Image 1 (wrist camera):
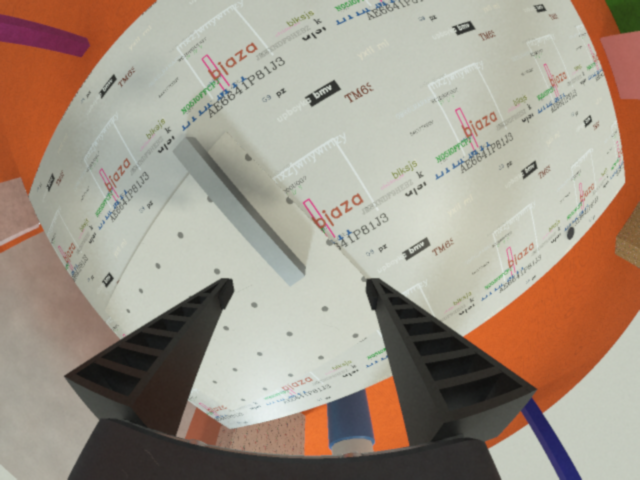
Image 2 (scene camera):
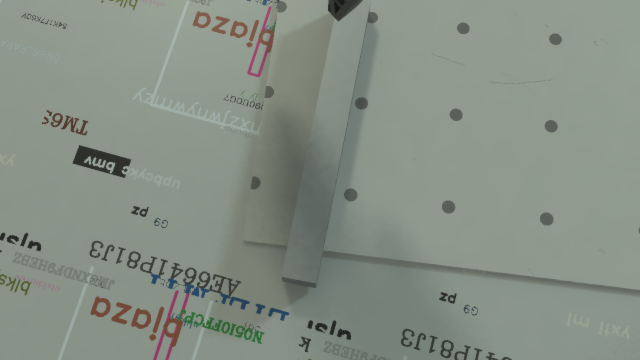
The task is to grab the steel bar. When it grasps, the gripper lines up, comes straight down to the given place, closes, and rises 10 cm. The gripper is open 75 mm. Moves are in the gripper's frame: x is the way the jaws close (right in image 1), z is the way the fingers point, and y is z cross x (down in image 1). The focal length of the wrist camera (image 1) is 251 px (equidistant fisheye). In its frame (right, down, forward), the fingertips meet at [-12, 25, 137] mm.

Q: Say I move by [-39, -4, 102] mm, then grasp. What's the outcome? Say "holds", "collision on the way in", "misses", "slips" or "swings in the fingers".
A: swings in the fingers

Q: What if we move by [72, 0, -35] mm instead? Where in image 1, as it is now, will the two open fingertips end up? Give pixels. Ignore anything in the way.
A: [372, 323] and [503, 307]

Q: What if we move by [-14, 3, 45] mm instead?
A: [234, 257] and [335, 257]
